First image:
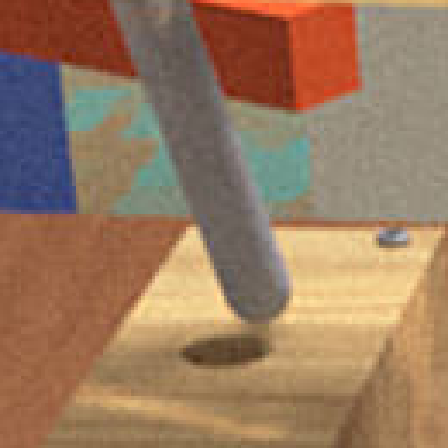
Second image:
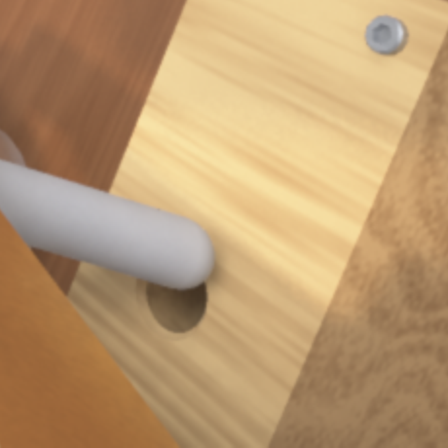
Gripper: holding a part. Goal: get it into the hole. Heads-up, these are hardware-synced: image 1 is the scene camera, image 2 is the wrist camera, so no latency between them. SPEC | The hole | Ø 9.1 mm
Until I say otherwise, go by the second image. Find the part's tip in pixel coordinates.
x=206, y=260

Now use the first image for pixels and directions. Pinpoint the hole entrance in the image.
x=225, y=351

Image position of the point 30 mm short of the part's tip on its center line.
x=178, y=77

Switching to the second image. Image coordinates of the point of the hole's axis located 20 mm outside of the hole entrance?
x=46, y=273

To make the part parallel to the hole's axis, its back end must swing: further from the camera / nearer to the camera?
Nearer

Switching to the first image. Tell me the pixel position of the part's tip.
x=269, y=320

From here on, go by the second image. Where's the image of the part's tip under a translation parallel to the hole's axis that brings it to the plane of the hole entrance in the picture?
x=215, y=262

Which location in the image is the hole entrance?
x=170, y=292

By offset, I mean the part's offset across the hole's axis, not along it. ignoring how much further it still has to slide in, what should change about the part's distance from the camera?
make it farther

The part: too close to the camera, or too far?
Too close

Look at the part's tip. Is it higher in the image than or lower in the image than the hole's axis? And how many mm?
Higher, 4.2 mm

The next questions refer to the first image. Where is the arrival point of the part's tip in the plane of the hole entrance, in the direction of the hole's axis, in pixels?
x=270, y=332

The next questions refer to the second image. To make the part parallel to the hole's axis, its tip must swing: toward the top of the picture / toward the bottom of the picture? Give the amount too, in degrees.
Up, 7°

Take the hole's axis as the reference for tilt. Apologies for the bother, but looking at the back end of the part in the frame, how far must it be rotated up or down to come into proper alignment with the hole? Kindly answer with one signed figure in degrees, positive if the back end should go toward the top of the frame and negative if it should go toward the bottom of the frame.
-7°

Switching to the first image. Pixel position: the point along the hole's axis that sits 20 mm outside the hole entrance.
x=207, y=184

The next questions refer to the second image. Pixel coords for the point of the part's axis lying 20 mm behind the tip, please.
x=55, y=214
